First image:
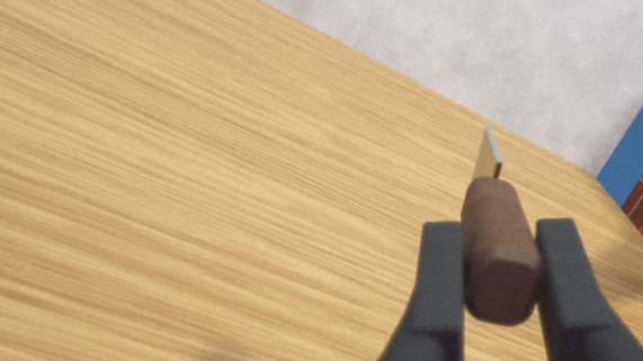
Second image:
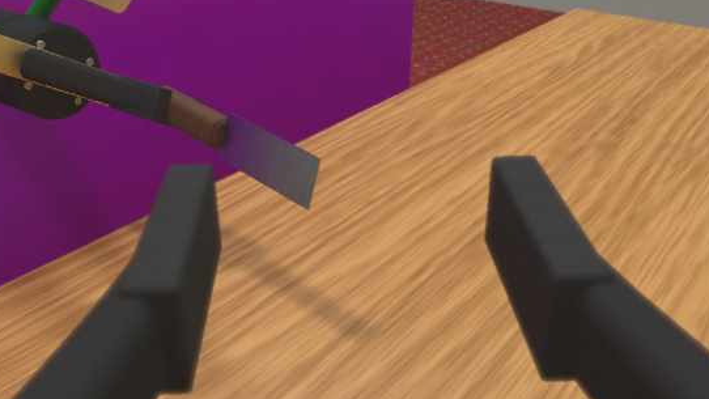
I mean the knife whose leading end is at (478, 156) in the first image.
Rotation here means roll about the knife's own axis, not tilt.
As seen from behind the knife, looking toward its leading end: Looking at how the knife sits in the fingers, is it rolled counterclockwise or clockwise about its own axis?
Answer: Clockwise

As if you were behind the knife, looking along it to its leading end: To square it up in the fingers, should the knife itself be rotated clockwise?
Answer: No

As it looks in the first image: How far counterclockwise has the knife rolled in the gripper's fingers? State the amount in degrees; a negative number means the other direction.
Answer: -16

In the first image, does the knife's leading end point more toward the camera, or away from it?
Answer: Away

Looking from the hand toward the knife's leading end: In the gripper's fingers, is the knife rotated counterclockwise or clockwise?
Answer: Clockwise
